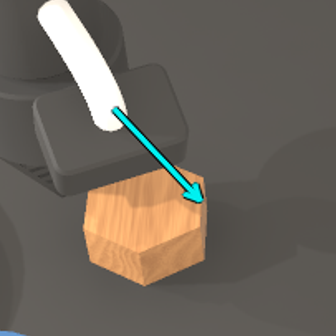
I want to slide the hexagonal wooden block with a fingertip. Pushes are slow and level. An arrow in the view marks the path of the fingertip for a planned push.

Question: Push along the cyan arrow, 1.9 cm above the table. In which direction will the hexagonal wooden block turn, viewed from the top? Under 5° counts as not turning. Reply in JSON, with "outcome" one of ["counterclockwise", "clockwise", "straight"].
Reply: {"outcome": "clockwise"}
